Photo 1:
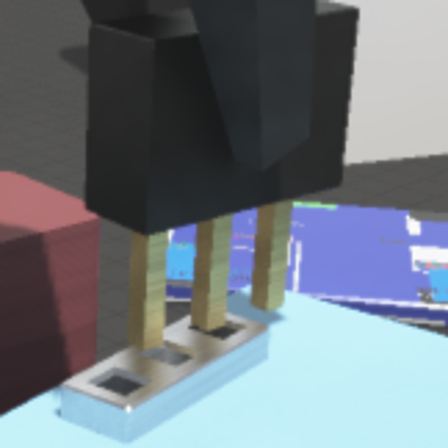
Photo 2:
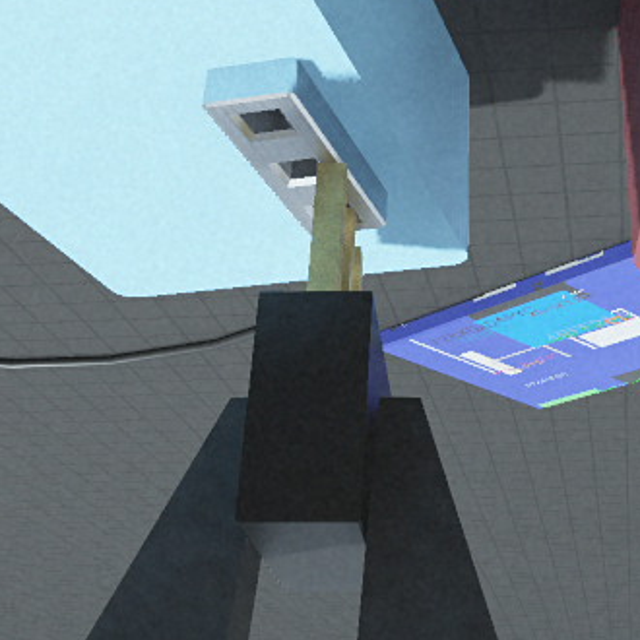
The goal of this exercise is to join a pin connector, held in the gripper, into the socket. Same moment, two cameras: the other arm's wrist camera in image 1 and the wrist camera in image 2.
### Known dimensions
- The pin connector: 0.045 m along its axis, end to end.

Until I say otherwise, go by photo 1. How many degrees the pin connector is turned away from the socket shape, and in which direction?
14° clockwise
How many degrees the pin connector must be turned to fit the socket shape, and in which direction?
14° counterclockwise
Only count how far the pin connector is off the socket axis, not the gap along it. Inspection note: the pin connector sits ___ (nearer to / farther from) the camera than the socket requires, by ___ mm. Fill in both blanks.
Farther from, 10.6 mm
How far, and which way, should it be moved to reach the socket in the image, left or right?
5.0 mm left
